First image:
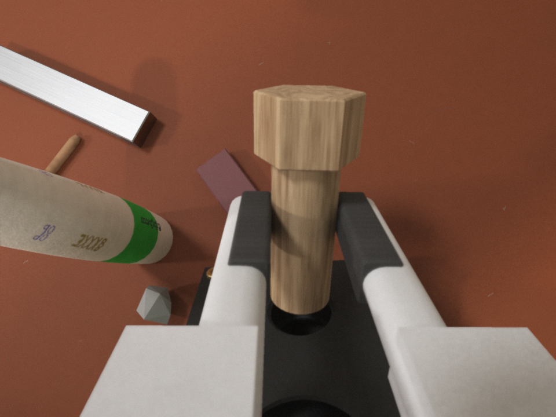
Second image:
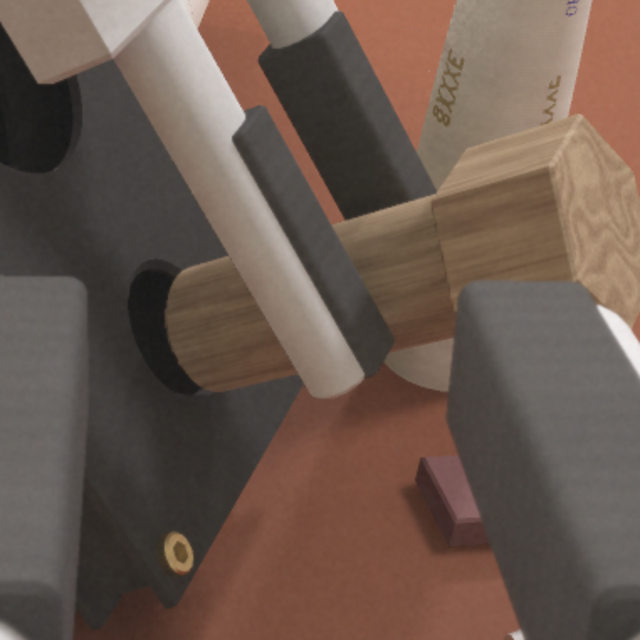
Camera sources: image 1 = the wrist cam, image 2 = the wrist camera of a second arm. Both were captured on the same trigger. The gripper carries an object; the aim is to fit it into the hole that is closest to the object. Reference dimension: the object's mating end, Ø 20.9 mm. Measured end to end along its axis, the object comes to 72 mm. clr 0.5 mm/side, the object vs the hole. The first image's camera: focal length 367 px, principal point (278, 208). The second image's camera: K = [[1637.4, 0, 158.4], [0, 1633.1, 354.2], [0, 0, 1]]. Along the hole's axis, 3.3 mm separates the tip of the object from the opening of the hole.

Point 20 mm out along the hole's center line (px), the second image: (274, 287)
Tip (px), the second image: (198, 331)
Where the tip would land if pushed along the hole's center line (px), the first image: (300, 305)
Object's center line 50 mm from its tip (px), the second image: (467, 260)
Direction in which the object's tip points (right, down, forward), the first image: [-0.01, 0.90, 0.43]
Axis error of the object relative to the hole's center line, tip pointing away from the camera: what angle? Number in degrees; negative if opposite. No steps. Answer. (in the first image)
-4.0
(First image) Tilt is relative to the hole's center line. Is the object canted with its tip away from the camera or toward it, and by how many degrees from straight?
Tip toward the camera, 4.0°
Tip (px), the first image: (299, 298)
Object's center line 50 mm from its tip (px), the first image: (306, 166)
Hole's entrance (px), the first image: (300, 309)
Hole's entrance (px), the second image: (176, 329)
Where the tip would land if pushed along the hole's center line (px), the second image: (183, 337)
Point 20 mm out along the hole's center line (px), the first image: (296, 265)
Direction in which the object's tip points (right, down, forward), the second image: [-0.76, 0.20, 0.62]
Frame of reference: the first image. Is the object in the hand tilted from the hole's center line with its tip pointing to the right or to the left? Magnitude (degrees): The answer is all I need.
Left, 6.3°
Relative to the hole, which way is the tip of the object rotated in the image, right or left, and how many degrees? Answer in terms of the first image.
Left, 6.3 degrees
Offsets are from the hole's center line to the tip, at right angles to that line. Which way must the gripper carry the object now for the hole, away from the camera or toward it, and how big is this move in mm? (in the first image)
Toward the camera, 2 mm.
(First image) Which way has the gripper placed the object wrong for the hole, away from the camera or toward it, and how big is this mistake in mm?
Away from the camera, 2 mm.
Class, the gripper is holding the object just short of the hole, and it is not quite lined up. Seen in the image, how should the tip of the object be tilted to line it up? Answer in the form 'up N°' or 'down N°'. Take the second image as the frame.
down 6.1°
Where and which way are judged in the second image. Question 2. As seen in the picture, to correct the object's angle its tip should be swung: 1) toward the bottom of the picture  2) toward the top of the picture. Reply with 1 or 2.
1
